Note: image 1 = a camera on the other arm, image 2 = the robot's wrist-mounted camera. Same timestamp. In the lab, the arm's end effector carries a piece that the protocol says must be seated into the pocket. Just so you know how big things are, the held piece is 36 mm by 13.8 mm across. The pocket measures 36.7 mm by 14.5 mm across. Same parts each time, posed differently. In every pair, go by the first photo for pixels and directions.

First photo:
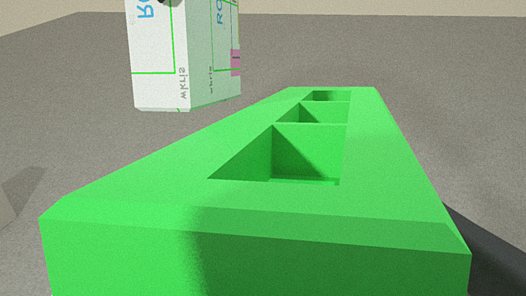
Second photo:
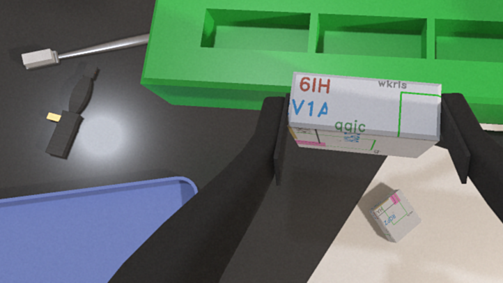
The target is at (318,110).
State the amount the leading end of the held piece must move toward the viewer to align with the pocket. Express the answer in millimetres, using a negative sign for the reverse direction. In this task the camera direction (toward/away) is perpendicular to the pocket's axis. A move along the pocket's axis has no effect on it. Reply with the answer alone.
10.6
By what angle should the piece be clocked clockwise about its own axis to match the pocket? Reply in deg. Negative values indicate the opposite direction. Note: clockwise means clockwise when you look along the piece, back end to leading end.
-1.9
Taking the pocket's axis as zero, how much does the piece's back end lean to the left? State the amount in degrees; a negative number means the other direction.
-0.4
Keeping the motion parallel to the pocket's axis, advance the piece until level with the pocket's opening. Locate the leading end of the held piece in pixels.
(195,107)
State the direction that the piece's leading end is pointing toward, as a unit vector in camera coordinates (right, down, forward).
[0.01, 0.96, 0.26]

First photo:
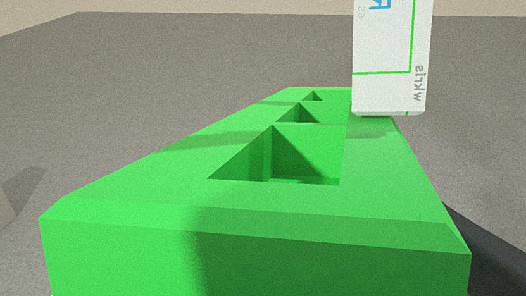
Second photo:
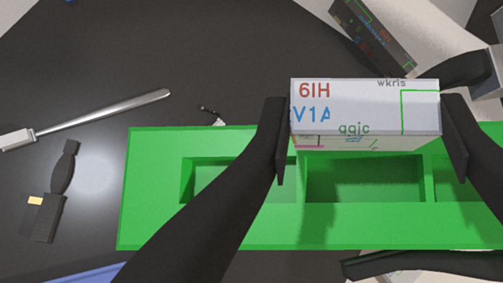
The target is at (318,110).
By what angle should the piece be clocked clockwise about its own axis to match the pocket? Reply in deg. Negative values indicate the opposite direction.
-0.7
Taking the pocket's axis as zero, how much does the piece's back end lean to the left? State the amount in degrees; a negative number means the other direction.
1.3
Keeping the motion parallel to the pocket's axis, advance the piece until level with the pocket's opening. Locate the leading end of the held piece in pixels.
(382,109)
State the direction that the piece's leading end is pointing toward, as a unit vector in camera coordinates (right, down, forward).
[0.05, 0.95, 0.31]
